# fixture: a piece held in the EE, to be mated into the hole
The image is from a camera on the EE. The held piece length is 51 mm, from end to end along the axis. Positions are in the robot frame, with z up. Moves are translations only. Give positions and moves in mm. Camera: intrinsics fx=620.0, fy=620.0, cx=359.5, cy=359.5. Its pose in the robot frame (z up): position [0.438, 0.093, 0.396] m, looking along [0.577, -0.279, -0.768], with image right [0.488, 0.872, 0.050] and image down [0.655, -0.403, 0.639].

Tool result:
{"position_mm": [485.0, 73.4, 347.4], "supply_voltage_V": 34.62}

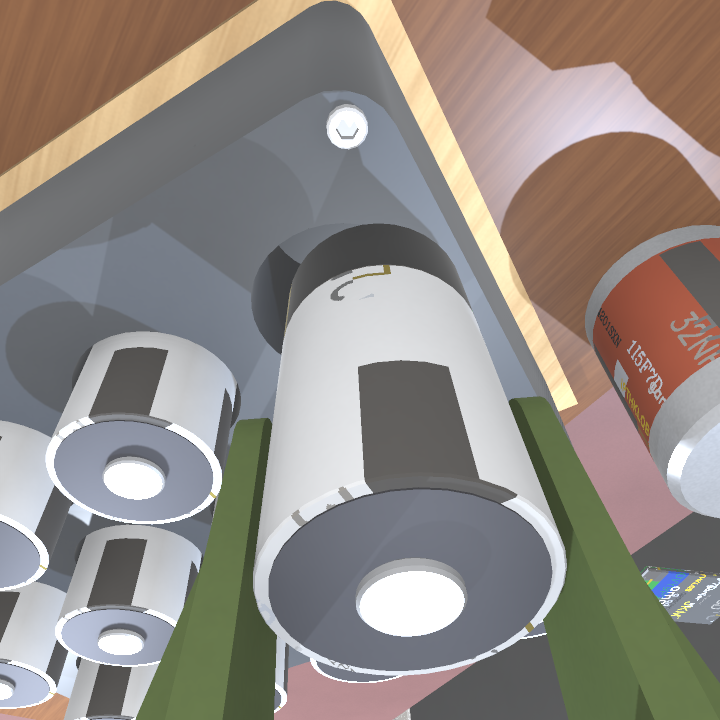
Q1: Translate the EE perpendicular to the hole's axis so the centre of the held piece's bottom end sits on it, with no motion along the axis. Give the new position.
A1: [484.9, 67.7, 347.4]
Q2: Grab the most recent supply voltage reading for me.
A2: 34.62 V
